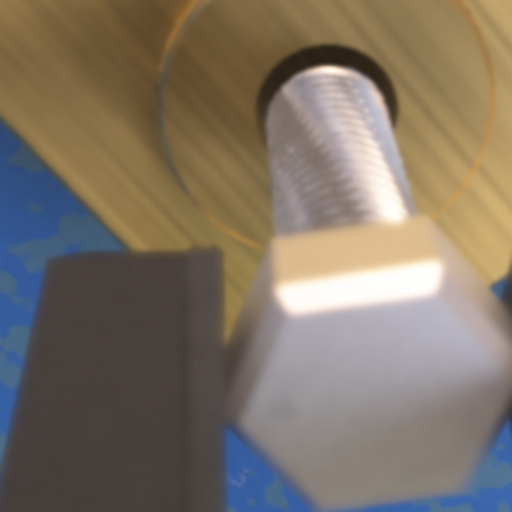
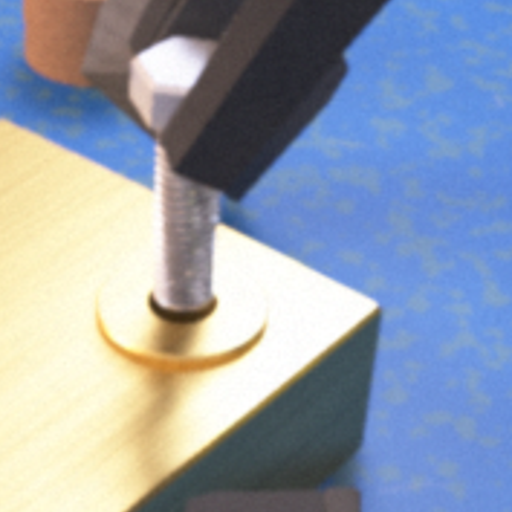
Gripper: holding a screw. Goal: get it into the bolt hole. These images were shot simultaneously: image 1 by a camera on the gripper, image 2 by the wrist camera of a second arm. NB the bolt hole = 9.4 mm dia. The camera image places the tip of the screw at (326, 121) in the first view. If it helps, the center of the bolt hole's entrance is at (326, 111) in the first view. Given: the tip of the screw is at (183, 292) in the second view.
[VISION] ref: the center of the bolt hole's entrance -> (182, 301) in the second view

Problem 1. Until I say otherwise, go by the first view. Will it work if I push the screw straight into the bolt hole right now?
Yes. It's lined up and straight, so slide it straight in.
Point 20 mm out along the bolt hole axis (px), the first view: (352, 253)
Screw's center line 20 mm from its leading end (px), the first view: (352, 268)
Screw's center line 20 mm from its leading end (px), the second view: (189, 158)
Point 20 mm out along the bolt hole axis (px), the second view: (188, 168)
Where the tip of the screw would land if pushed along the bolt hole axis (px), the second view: (183, 301)
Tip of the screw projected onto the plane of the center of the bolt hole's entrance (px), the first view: (325, 113)

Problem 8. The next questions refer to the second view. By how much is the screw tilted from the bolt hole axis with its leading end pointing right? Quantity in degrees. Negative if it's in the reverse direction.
0
